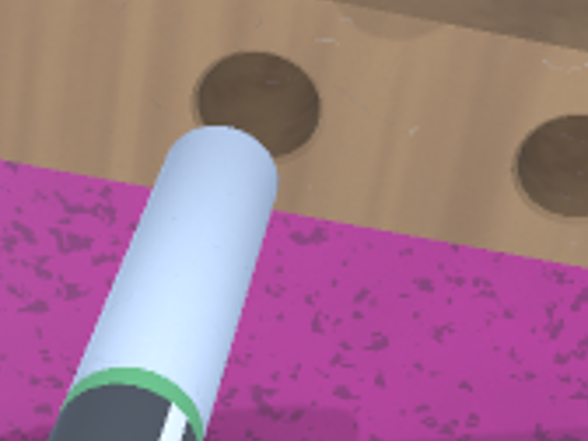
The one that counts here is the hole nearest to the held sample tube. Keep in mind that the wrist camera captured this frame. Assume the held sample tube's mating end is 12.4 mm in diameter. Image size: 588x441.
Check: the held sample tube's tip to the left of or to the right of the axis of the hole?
left
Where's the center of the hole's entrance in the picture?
(258, 109)
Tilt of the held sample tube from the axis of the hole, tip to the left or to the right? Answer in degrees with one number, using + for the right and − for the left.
3
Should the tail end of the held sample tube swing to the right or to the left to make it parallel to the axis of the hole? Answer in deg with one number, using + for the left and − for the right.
-3
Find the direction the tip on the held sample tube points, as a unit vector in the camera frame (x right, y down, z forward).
[0.03, -0.50, 0.87]
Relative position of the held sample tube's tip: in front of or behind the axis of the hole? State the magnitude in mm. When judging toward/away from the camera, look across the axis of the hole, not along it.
behind, 1.2 mm
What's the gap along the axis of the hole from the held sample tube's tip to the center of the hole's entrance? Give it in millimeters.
12.7 mm
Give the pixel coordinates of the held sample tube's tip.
(222, 174)
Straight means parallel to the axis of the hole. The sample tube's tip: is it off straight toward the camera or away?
Away, by 6°.
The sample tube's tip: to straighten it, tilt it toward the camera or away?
Toward, by 6°.
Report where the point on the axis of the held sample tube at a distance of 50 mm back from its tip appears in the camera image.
(133, 425)
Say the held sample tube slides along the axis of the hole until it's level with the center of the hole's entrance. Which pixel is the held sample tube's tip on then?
(235, 113)
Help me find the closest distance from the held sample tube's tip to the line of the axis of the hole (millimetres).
2.7 mm
